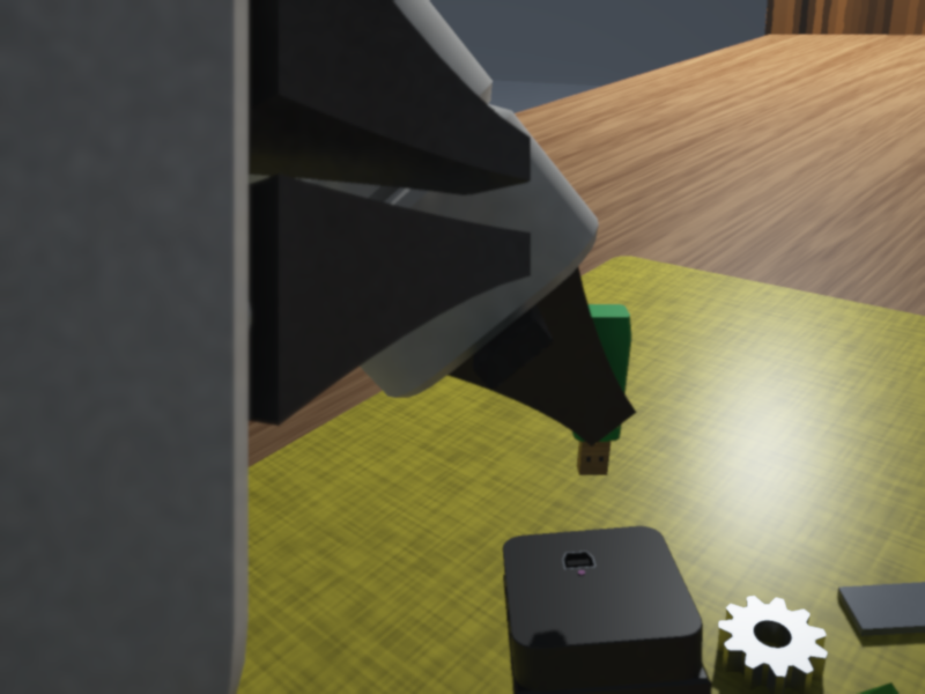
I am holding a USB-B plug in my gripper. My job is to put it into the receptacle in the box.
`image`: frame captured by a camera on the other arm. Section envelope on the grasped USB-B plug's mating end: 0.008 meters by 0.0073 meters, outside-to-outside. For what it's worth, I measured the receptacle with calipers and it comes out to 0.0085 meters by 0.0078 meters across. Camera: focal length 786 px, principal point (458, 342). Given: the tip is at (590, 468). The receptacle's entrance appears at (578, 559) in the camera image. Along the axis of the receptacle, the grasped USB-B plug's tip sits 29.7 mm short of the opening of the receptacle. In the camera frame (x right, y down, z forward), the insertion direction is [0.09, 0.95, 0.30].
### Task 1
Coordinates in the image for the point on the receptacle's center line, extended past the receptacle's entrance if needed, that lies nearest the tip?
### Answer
(573, 469)
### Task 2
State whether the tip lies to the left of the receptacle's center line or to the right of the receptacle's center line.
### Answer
right
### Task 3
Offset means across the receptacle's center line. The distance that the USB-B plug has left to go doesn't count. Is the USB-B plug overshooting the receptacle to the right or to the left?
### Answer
right
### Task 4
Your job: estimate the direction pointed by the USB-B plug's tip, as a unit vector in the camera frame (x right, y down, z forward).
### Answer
[-0.01, 0.90, 0.44]
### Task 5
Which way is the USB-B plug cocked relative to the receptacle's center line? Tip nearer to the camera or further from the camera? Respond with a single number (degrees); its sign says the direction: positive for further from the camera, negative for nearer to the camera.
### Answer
7
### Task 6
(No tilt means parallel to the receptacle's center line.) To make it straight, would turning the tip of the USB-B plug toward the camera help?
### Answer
Yes
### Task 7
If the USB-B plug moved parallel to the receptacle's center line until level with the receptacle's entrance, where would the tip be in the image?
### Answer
(594, 559)
